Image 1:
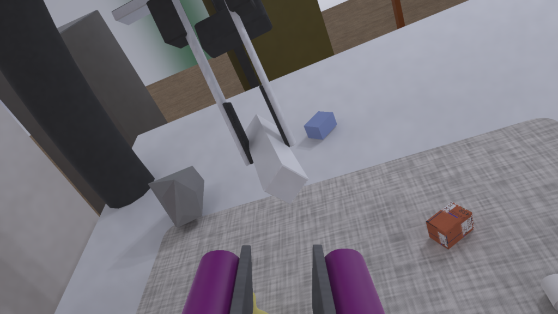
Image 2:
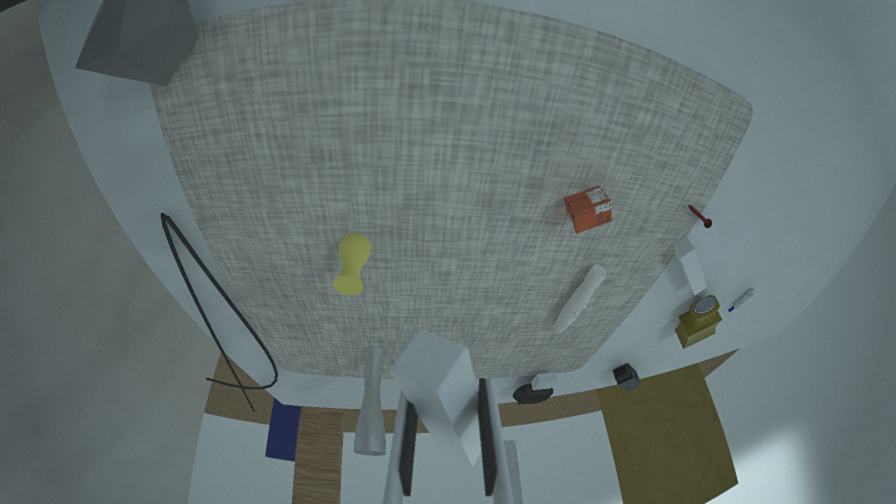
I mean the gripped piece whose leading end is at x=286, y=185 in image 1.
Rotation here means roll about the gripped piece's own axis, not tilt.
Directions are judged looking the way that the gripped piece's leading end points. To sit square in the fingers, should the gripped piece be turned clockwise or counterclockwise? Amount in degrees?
30° counterclockwise
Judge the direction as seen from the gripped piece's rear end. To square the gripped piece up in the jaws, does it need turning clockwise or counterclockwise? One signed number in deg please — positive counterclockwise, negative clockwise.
30
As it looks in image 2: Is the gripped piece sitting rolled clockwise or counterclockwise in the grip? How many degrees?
30° clockwise
